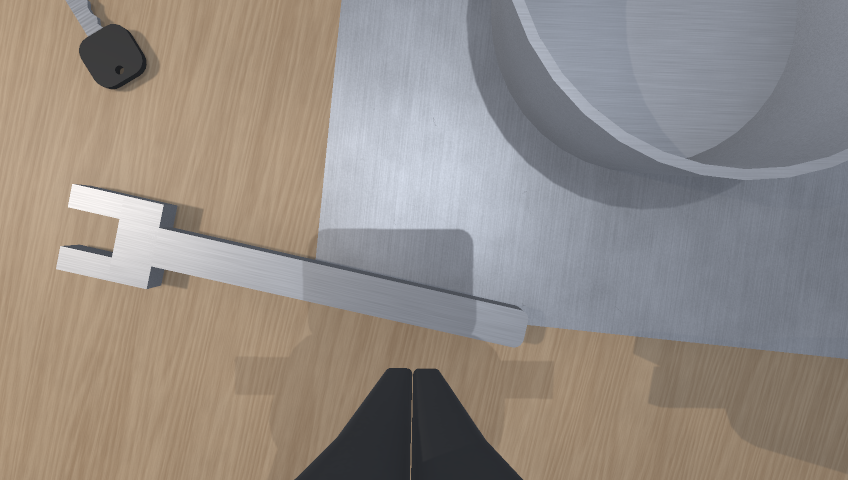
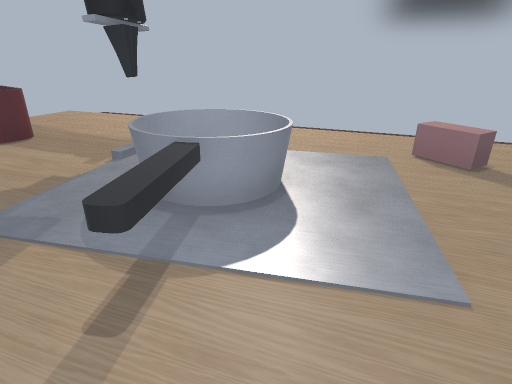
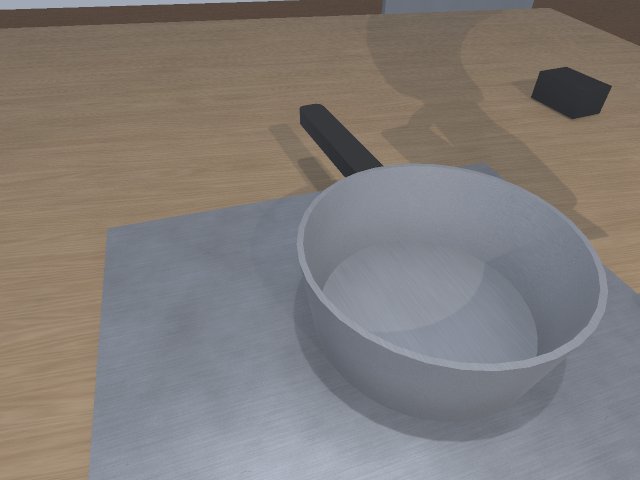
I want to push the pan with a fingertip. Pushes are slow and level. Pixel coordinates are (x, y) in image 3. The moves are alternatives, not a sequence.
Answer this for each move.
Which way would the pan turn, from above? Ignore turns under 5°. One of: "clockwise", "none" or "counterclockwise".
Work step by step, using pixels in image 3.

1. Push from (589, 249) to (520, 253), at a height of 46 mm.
Center of mass: (424, 282)
Looking along the push, its line passes 1 mm left of the center of mass.
That leaves almost no lever to turn it.
Answer: none

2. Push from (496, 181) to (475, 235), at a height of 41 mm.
Center of mass: (424, 282)
Looking along the push, its line passes 20 mm left of the center of mass.
Pushing on the left turns it clockwise.
Answer: clockwise

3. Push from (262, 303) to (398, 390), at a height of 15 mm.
Center of mass: (424, 282)
Looking along the push, its line passes 70 mm right of the center of mass.
Pushing on the right turns it counterclockwise.
Answer: counterclockwise

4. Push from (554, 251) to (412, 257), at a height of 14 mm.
Center of mass: (424, 282)
Looking along the push, its line passes 32 mm right of the center of mass.
Pushing on the right turns it counterclockwise.
Answer: counterclockwise
